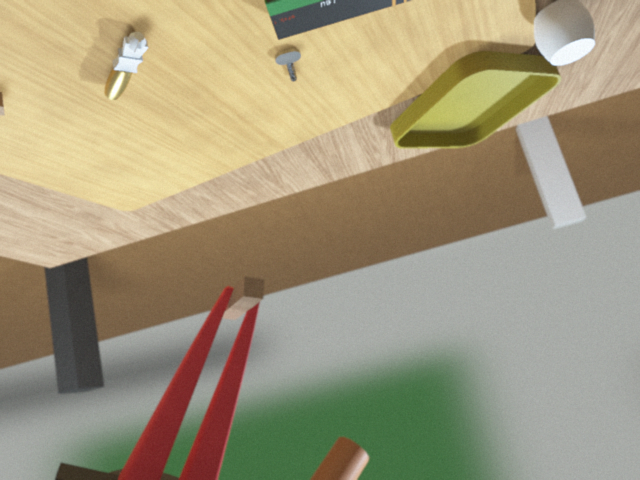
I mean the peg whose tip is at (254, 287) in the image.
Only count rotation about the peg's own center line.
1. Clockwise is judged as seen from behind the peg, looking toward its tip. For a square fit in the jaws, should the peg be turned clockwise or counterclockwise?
Counterclockwise
